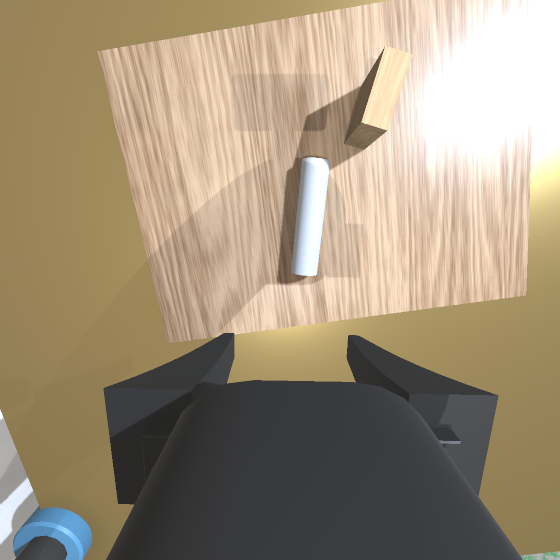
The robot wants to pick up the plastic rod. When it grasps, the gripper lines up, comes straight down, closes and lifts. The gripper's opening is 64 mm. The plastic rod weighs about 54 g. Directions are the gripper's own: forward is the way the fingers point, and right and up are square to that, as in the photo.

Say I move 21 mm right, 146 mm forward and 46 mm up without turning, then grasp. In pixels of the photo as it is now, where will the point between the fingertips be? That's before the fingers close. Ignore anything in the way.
(308, 242)

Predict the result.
It's held firmly, and lifts cleanly.
